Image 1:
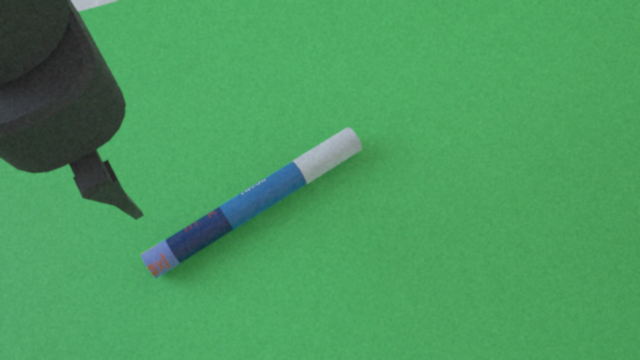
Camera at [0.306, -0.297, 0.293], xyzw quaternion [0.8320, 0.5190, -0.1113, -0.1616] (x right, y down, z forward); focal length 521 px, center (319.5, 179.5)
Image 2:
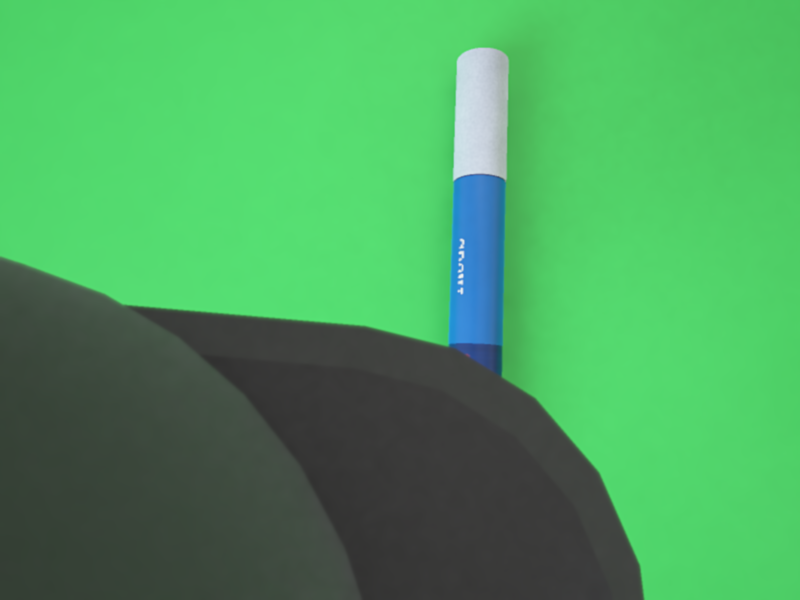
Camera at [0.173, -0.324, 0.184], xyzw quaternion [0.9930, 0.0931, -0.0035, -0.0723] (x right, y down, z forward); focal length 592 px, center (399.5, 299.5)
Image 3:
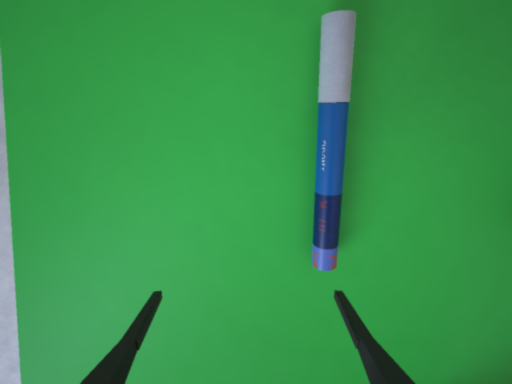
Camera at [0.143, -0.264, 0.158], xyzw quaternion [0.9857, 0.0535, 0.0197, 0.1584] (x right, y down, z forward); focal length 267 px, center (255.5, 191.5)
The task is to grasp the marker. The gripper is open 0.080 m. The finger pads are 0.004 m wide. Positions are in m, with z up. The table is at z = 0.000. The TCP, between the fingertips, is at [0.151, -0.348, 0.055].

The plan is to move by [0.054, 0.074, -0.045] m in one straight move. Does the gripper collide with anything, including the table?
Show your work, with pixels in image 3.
Path of the gripper's tip: [248, 293] to [360, 135]
Height above the table: 0.055 m to 0.009 m
Nothing is in the way.
Answer: No

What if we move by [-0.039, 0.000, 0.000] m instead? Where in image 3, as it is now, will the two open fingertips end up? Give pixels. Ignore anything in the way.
[74, 287] and [251, 286]

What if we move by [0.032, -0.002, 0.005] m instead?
[230, 311] and [404, 310]

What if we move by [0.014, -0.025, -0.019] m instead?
[197, 309] and [339, 308]
